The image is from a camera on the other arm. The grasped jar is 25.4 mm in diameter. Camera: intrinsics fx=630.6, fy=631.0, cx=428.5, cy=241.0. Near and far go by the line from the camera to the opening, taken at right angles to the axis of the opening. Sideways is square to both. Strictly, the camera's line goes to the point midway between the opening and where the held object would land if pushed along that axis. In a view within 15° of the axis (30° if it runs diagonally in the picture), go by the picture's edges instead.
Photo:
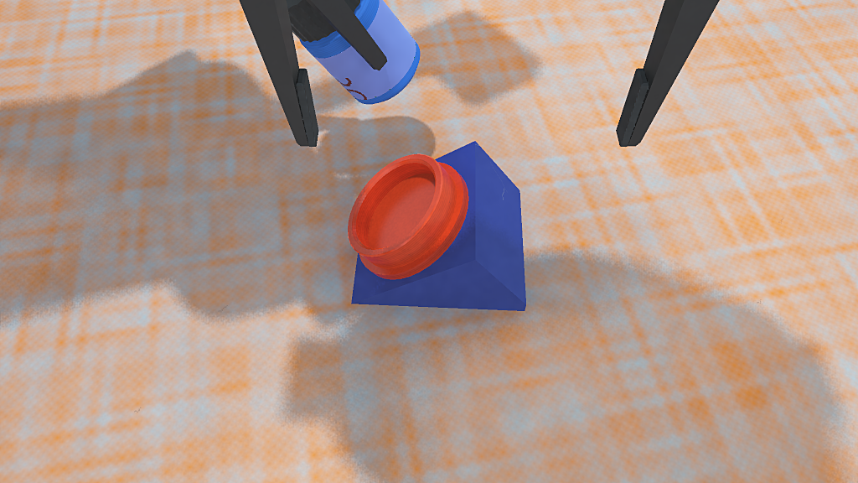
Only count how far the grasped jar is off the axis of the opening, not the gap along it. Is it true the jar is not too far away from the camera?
No
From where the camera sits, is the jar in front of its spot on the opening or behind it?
behind
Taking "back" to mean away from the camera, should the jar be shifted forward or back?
forward
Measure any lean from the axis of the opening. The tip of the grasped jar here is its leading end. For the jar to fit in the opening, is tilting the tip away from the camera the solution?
No
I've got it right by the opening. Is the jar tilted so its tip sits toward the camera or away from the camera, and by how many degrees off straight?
Tip away from the camera, 7°
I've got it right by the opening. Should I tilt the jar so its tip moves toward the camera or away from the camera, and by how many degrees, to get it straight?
Tip toward the camera, 7°
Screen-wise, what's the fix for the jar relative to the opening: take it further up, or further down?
Take it further down on the screen.
